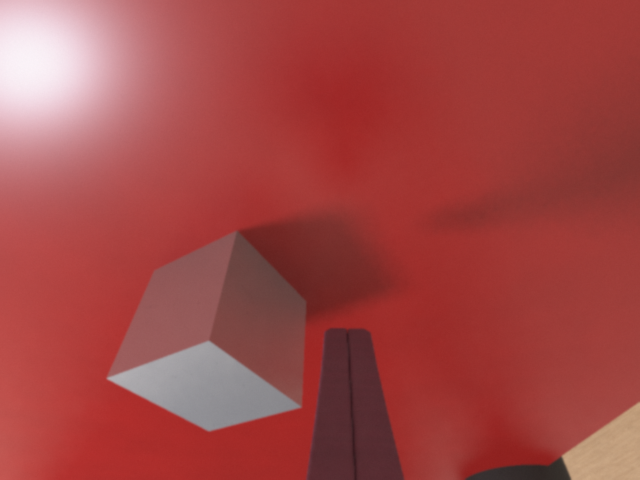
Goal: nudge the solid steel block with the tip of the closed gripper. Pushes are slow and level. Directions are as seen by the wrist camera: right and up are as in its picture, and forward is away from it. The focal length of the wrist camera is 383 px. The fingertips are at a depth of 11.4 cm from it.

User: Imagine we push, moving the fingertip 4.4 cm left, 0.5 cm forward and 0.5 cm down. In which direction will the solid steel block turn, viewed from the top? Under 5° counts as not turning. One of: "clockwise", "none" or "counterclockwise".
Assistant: counterclockwise

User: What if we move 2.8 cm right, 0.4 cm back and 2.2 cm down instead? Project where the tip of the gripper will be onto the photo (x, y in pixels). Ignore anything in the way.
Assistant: (446, 411)
